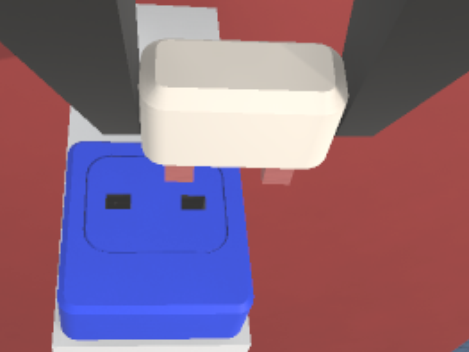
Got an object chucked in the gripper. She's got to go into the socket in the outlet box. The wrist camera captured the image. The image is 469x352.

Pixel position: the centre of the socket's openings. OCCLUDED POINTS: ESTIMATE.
(156, 202)
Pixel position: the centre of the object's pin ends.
(227, 176)
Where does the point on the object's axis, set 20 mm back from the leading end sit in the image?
(235, 127)
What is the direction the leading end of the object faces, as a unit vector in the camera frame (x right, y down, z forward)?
[-0.04, 0.52, 0.85]
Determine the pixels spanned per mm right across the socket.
3.4
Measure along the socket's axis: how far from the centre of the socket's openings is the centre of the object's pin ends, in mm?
40.5 mm
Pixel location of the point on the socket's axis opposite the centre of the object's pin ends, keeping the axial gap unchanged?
(166, 113)
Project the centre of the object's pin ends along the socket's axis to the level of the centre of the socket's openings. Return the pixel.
(205, 257)
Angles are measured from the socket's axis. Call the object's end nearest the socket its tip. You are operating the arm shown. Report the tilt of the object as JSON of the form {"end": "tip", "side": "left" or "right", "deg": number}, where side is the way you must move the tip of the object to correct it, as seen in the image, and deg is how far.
{"end": "tip", "side": "left", "deg": 3}
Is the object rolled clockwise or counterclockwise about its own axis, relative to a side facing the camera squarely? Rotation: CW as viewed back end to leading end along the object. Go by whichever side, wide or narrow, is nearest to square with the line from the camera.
Counterclockwise
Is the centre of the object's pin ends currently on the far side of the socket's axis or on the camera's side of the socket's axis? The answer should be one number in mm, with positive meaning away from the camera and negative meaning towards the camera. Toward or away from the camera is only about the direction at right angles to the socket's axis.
-15.0
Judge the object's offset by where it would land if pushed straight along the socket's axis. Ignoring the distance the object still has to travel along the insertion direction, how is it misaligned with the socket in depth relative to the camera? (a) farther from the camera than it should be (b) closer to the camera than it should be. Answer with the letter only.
b
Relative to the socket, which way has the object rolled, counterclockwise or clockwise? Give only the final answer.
Clockwise
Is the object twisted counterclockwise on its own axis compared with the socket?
No
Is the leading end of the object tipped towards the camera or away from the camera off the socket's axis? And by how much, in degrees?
5° away
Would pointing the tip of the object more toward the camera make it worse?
No
